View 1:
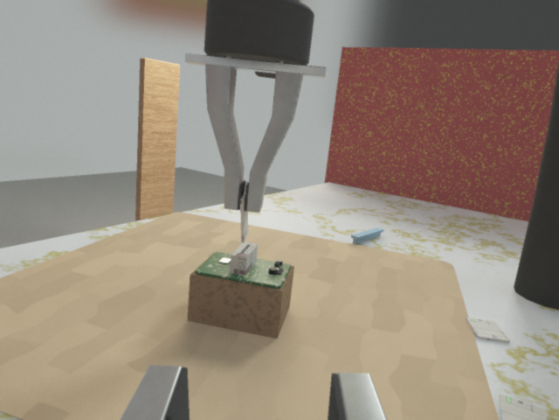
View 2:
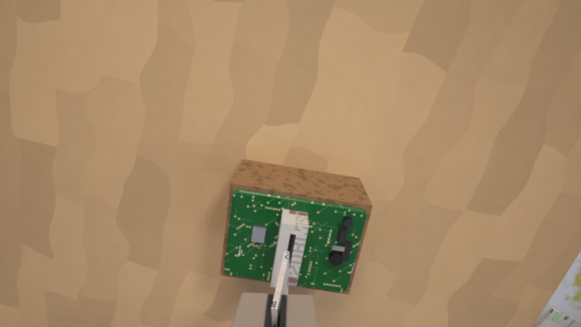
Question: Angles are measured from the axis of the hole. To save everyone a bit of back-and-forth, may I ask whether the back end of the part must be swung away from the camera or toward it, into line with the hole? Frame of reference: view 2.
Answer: Toward
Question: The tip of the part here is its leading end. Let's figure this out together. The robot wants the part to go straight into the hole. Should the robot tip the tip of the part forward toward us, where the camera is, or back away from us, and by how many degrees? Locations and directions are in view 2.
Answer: Back away from us, 2 degrees.
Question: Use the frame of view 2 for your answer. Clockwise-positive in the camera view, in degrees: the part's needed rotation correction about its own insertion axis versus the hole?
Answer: 8°
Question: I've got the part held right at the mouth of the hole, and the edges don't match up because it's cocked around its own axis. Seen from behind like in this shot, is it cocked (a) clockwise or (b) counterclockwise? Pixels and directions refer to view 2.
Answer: b
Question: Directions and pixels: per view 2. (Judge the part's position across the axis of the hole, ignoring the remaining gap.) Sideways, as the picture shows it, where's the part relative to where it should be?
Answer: Too far left
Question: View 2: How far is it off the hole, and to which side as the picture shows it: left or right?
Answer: 0.7 mm to the left
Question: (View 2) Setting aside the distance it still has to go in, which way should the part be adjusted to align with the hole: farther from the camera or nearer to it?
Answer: Nearer
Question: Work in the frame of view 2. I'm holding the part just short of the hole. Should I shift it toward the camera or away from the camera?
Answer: I should shift it toward the camera.
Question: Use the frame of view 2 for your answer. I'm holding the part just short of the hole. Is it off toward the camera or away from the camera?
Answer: It's off away from the camera.
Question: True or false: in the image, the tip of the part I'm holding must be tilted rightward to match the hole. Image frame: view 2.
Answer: False
